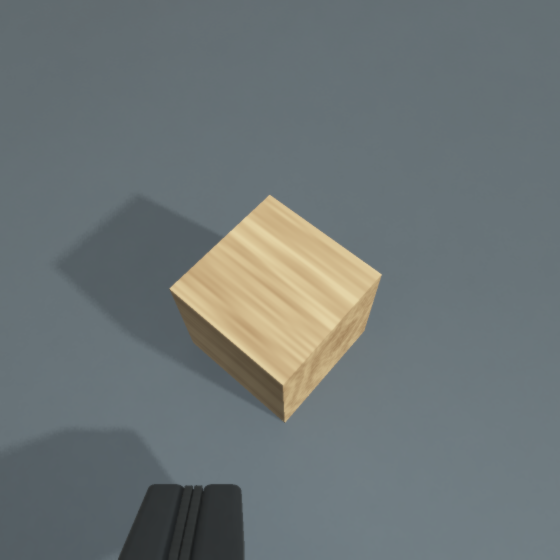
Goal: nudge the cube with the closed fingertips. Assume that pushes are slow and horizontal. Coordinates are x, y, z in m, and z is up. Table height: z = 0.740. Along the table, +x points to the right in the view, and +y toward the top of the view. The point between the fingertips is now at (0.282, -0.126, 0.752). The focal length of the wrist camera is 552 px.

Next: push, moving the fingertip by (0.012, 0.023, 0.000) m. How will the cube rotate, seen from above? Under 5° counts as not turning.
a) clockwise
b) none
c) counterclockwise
c

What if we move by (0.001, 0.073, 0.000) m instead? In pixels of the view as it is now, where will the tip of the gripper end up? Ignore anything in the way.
(224, 147)
